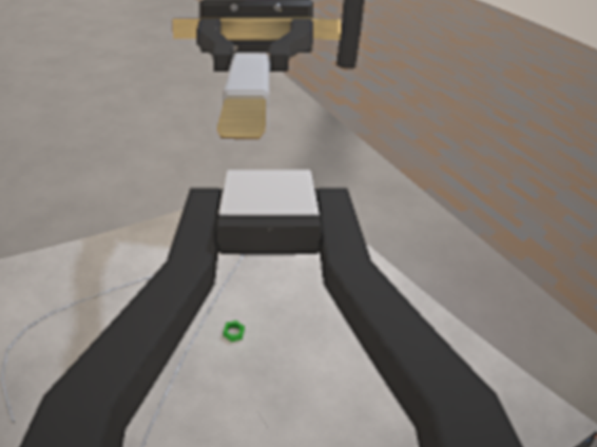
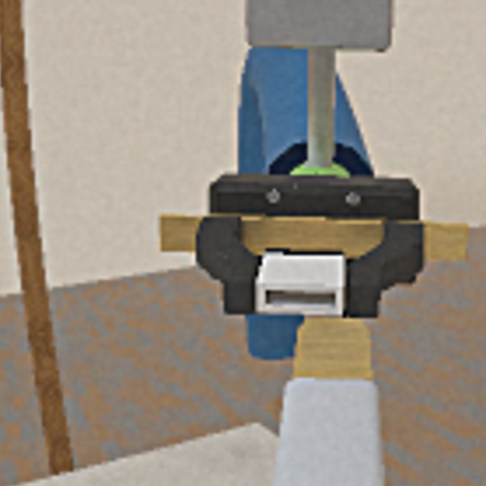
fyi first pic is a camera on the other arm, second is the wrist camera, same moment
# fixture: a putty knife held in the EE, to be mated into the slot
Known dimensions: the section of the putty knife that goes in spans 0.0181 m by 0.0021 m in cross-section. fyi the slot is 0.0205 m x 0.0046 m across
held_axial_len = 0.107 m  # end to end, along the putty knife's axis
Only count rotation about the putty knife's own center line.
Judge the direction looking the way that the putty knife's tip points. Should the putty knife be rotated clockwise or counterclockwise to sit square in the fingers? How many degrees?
0°
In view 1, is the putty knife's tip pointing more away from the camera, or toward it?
Toward
